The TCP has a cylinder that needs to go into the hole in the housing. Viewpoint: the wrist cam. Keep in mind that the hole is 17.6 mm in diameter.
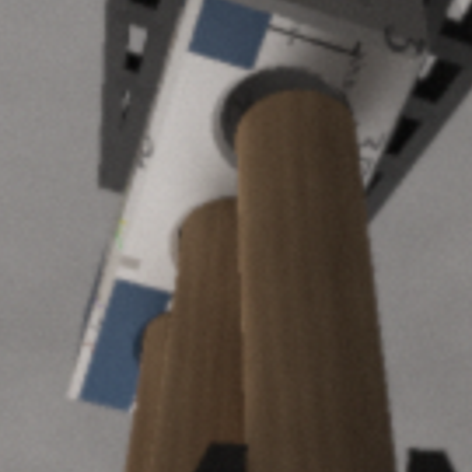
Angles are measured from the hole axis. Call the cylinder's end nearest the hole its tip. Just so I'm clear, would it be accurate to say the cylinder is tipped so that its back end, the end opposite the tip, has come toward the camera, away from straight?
No
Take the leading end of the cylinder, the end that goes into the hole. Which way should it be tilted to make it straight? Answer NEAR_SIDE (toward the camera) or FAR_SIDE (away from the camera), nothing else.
FAR_SIDE
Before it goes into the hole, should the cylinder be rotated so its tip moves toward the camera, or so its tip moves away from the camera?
It should be rotated so its tip moves away from the camera.
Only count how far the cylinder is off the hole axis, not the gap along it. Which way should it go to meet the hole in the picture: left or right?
Left
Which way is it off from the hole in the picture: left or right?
Right
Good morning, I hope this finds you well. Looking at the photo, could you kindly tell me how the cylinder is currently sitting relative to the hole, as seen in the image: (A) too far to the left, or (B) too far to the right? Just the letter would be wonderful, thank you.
B
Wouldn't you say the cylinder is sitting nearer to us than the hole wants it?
Yes
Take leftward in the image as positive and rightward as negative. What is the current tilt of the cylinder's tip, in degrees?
4°
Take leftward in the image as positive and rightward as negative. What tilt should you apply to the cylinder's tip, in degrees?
-4°
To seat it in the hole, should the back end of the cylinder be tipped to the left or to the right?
left
